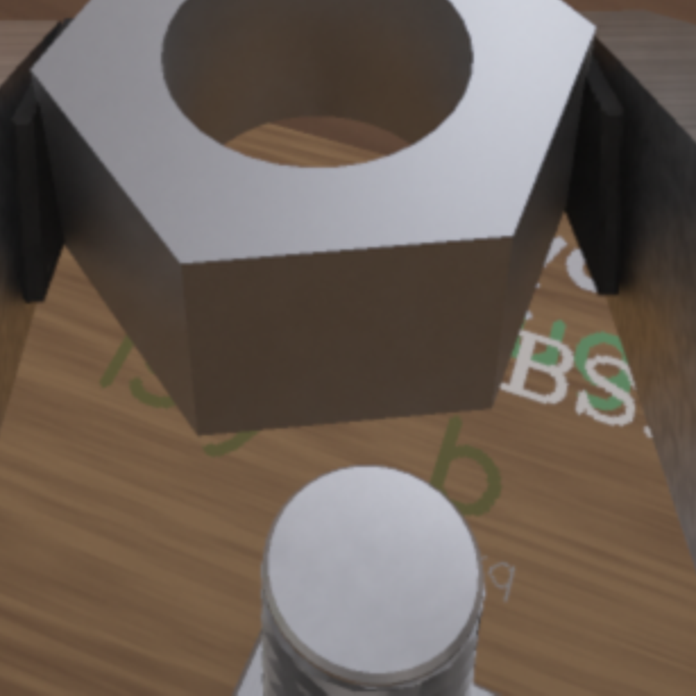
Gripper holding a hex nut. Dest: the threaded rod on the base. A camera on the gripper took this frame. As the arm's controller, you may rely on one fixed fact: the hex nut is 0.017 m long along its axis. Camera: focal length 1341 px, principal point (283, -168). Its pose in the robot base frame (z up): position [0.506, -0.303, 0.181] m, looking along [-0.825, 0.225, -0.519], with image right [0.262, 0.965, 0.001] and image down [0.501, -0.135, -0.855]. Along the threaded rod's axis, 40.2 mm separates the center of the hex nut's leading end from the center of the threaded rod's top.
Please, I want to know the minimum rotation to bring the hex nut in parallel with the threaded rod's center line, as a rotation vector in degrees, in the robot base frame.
[-2, -3, 0]
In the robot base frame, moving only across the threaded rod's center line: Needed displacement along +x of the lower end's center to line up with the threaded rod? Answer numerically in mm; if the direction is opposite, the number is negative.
3
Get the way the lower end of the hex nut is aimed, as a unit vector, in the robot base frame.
[-0.05, 0.03, -1.00]
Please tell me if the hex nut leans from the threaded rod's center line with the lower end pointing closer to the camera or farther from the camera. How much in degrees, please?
3° farther
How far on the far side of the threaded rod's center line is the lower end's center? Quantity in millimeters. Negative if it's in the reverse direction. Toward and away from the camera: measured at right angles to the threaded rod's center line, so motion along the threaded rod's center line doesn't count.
1
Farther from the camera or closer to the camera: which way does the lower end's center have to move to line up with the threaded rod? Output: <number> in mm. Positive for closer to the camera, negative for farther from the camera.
1
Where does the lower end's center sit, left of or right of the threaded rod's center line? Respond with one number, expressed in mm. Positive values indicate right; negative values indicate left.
-5
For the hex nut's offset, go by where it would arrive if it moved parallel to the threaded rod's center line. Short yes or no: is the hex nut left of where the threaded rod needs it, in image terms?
Yes
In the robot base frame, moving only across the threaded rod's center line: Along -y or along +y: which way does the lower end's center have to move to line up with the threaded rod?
+y
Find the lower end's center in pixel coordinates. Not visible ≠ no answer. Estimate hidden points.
(317, 220)
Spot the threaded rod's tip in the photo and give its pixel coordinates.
(372, 563)
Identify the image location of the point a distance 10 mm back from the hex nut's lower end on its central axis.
(317, 123)
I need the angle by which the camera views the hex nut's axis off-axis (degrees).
39
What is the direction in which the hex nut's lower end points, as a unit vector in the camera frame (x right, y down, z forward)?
[0.02, 0.82, 0.57]
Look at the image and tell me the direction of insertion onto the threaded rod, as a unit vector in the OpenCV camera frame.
[0.00, 0.85, 0.52]
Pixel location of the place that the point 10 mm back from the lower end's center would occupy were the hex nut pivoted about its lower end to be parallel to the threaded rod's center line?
(320, 117)
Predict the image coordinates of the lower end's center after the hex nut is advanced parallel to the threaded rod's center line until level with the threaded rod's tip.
(311, 542)
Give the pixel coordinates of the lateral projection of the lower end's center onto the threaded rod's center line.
(393, 240)
